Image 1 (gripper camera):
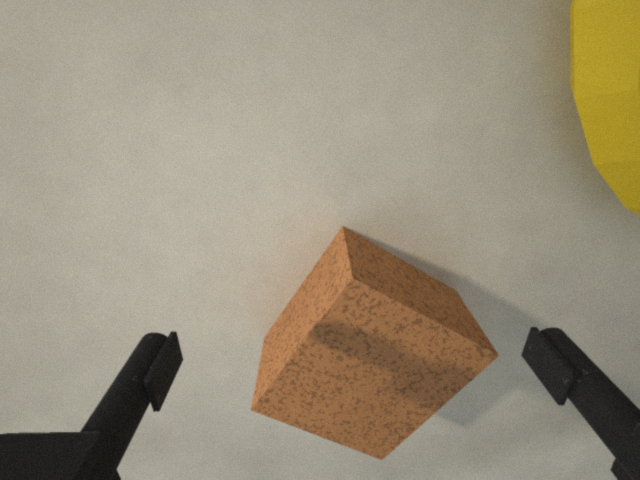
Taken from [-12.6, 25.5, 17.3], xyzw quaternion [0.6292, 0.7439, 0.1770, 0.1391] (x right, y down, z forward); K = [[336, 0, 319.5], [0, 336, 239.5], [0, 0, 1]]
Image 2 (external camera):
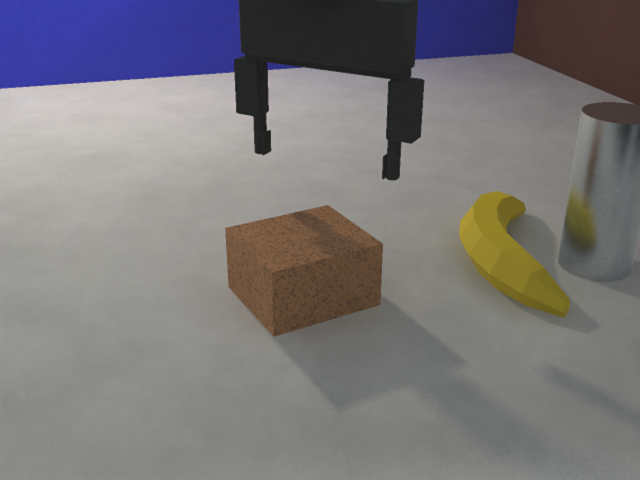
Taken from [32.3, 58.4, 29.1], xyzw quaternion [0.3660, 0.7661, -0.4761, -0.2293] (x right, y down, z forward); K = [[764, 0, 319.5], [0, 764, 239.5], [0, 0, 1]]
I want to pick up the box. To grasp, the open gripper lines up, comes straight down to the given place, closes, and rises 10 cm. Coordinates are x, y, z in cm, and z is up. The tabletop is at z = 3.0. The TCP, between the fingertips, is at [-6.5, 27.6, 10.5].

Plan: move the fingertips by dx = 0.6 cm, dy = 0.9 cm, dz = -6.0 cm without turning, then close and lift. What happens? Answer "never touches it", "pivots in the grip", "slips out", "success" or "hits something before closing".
slips out

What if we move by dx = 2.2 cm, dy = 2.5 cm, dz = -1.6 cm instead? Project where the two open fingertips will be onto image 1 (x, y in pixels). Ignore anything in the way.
[272, 369] and [538, 365]

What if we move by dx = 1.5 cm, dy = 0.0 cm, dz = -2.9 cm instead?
[209, 318] and [461, 315]

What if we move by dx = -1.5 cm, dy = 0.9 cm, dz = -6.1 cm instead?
[255, 214] and [477, 212]

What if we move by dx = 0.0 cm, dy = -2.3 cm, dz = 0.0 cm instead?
[87, 334] and [441, 330]

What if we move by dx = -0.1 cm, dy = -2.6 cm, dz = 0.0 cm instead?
[77, 329] and [434, 325]

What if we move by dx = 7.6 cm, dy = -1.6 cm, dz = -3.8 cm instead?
[176, 405] and [375, 402]

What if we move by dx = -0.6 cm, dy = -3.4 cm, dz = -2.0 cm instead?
[89, 269] and [393, 266]
